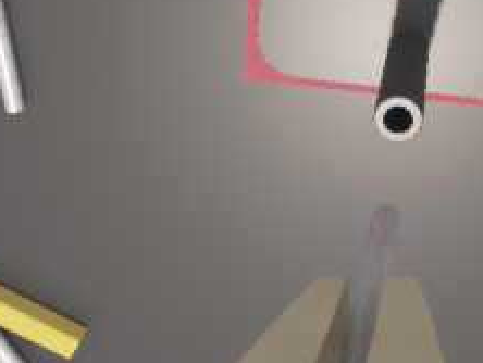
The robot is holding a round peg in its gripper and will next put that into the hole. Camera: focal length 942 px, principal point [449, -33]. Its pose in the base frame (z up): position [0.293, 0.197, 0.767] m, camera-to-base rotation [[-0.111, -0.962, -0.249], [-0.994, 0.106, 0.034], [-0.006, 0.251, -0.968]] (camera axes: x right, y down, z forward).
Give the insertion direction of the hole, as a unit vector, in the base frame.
[0.00, 0.00, -1.00]
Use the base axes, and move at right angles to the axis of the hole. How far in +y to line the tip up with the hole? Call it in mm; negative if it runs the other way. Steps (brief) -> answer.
Move right ≈ -0.6 mm, along [-0.25, -0.97, 0.00]
Move away from the camera ≈ 0.1 mm, along [-0.97, 0.25, 0.00]
y: -0.6 × -0.97 + 0.1 × 0.25 = 0.6 mm
Answer: 0.6
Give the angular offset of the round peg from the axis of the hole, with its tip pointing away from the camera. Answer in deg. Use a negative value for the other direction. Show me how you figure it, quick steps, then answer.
If it were straight, the round peg would be seen about 30° from end-on
It's seen about 22° from end-on
Its back end leans 30 - 22 = 8° toward the camera, so its tip points away from the camera
Answer: 8
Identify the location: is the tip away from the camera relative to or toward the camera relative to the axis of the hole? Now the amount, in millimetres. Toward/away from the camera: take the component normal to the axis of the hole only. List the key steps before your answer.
Tip at [387, 217], hole at [398, 119]
Gap along the axis ≈ 43.8 mm
Pushed straight in, it lands at [400, 119]
Its miss has a component of 0.4 px toward the camera
Scale that way ≈ 4.08 px/mm
Offset = 0.4 / 4.08 = 0.1 mm
Answer: toward, 0.1 mm
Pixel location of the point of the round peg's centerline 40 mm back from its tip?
[368, 325]
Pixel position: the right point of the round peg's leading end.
[399, 219]
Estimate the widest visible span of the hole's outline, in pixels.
31 px
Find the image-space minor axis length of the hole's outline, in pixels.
28 px
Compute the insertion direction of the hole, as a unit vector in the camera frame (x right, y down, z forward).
[0.01, -0.25, 0.97]
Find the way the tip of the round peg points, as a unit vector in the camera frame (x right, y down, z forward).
[0.00, -0.11, 0.99]
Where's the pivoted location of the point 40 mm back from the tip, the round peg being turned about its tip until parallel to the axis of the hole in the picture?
[367, 362]
